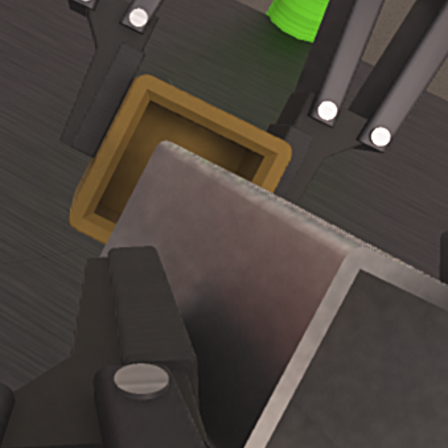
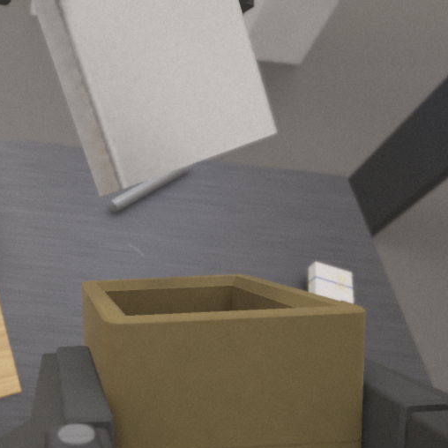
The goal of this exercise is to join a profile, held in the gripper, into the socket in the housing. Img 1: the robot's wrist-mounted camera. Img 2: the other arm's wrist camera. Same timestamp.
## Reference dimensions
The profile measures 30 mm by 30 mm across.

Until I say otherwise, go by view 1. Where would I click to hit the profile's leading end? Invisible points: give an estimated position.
[188, 234]
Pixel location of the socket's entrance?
[179, 186]
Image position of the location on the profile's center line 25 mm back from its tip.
[252, 289]
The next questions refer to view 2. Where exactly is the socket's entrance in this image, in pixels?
[191, 291]
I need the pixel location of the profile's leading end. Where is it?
[174, 169]
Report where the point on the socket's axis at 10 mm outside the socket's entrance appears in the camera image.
[191, 242]
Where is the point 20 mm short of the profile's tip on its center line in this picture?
[144, 77]
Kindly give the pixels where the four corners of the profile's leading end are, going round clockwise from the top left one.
[98, 196], [212, 155], [282, 130], [120, 189]
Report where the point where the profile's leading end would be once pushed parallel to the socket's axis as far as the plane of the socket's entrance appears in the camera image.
[176, 287]
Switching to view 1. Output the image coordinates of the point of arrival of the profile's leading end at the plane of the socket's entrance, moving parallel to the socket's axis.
[173, 210]
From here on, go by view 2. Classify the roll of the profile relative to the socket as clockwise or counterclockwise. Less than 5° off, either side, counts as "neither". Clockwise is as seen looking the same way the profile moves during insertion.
neither
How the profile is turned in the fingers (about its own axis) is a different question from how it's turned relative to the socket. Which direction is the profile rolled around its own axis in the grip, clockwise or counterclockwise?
Clockwise
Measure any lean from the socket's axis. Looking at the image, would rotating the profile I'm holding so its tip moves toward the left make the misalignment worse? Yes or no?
No
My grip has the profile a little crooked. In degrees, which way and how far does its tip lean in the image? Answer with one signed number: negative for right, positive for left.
-16°
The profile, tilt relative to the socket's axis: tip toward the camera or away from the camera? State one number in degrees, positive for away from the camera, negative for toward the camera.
6
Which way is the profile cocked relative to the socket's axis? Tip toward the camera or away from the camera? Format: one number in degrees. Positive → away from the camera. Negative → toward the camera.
6
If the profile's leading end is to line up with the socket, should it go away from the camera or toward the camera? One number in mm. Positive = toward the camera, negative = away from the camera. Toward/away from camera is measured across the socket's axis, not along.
5.2
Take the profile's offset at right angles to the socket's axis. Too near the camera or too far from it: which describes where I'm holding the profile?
Too far from it.
